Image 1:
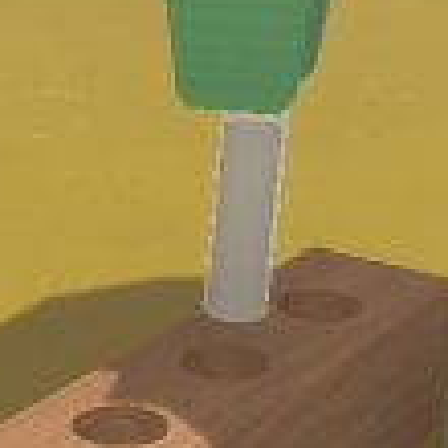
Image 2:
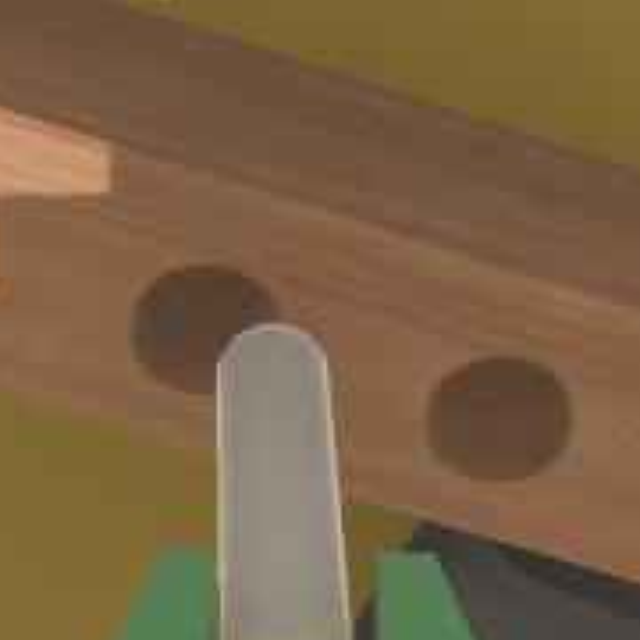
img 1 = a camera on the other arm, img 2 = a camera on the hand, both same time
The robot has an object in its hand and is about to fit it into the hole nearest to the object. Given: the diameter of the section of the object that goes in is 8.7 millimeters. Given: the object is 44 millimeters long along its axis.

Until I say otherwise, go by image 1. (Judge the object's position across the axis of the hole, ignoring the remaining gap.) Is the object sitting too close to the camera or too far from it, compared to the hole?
Too far
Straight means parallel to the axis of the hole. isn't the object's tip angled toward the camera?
yes
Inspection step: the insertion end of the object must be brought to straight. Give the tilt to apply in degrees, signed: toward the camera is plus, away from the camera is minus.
-2.8°
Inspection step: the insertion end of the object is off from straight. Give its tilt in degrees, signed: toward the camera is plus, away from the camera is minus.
2.8°
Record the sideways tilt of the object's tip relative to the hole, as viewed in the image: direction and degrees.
Left, 1.9°
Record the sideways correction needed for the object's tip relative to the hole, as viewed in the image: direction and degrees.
Right, 1.9°
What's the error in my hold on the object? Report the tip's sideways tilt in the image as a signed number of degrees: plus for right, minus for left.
-1.9°
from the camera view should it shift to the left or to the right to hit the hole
to the left
